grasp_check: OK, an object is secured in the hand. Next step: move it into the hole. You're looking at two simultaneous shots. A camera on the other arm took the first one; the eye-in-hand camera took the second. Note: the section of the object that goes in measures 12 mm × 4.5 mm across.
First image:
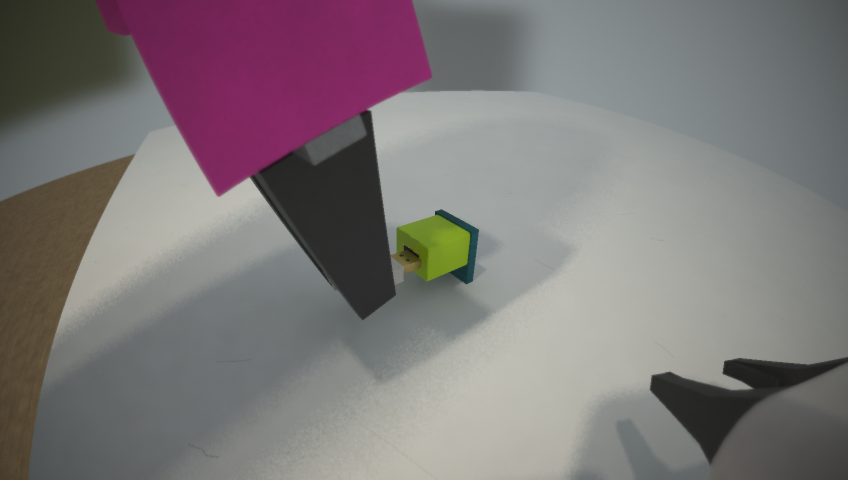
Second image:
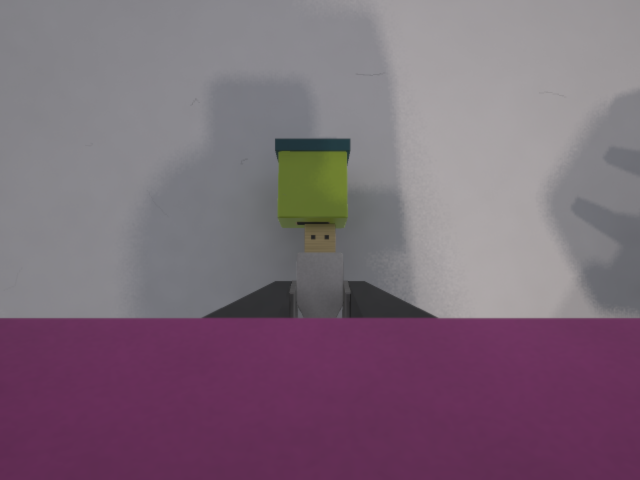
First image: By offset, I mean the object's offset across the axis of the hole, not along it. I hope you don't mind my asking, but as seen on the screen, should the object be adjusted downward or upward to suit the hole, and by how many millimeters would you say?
Upward, 2.6 mm
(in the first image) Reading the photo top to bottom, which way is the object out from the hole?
Toward the bottom
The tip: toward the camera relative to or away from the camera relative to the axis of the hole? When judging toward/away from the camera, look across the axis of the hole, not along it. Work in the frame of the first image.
toward
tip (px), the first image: (414, 258)
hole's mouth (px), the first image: (411, 253)
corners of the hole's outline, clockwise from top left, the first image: (403, 244), (419, 255), (418, 264), (403, 252)
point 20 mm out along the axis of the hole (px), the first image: (376, 266)
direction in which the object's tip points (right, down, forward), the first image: [0.79, -0.27, 0.54]
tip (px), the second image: (319, 224)
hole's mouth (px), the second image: (312, 223)
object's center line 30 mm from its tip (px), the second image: (319, 300)
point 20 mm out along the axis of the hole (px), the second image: (312, 273)
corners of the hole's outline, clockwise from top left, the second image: (296, 221), (328, 221), (328, 224), (297, 224)
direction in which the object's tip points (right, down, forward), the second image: [0.00, -0.98, 0.21]
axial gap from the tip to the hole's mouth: 0.2 mm
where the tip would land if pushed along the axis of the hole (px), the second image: (319, 224)
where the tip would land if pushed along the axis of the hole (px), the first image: (414, 258)
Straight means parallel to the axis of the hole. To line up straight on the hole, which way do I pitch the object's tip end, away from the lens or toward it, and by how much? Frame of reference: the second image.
Toward the lens, 1.5°
